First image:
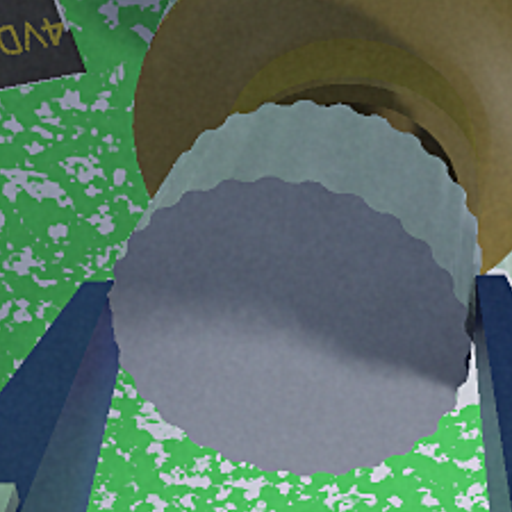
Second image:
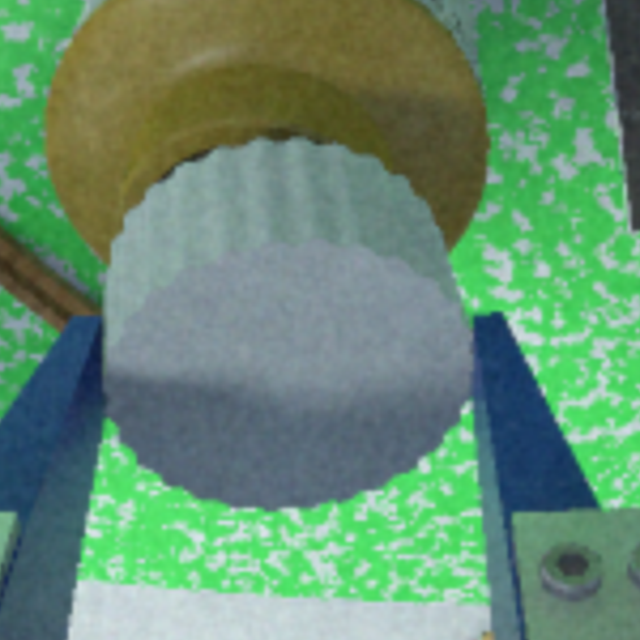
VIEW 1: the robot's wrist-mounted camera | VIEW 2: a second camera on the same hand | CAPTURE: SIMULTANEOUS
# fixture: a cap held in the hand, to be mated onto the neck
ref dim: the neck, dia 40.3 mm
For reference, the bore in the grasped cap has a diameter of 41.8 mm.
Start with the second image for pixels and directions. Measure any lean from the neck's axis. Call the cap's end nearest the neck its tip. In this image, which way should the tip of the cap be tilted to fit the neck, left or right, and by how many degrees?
Right, 8 degrees
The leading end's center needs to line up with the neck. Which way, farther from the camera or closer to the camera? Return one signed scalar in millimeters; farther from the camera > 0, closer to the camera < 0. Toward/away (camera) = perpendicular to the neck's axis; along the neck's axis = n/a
+1.7
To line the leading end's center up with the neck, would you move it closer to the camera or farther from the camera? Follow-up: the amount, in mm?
farther, 1.7 mm
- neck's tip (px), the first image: [348, 203]
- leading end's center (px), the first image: [318, 248]
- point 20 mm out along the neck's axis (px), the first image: [346, 278]
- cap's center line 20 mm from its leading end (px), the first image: [288, 334]
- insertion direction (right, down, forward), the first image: [-0.05, -0.48, 0.87]
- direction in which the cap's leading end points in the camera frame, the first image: [0.10, -0.48, 0.87]
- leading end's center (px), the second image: [277, 282]
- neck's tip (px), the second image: [253, 240]
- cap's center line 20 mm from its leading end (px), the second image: [291, 386]
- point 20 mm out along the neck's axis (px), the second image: [241, 335]
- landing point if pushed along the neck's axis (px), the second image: [282, 233]
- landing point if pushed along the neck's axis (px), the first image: [321, 210]
